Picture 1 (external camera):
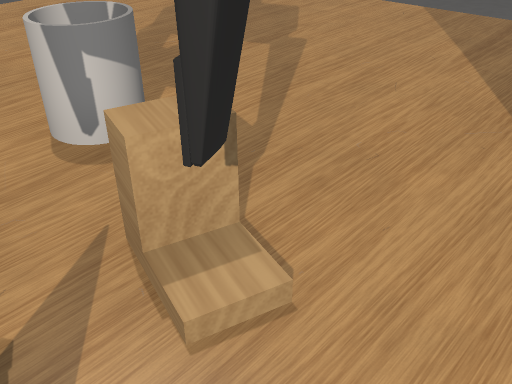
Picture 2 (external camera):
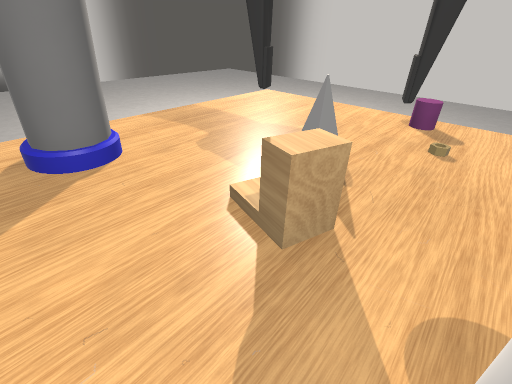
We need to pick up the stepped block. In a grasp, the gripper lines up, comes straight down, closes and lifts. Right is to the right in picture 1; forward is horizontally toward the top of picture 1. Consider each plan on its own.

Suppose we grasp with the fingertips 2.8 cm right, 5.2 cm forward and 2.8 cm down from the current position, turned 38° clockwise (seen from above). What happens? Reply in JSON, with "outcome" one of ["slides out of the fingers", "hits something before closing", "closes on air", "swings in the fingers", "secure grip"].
{"outcome": "secure grip"}

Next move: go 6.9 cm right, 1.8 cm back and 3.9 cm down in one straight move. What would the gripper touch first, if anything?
Nothing

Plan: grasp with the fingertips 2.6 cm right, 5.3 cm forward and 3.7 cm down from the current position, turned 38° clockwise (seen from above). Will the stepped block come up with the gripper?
Yes.

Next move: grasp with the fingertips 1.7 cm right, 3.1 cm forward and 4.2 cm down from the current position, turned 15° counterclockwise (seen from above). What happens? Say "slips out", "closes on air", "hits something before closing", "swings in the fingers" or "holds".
slips out

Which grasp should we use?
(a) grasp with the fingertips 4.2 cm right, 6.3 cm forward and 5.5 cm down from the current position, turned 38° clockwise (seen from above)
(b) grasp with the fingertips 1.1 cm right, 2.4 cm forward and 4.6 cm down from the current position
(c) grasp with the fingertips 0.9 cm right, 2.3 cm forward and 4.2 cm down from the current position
(a)

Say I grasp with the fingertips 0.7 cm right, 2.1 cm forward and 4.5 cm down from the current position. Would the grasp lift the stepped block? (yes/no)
no

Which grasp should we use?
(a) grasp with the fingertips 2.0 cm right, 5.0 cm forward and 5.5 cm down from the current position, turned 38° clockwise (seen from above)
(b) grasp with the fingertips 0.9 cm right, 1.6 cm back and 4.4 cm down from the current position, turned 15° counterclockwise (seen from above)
(a)

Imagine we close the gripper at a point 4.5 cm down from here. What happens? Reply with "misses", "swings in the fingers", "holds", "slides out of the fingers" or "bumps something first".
misses
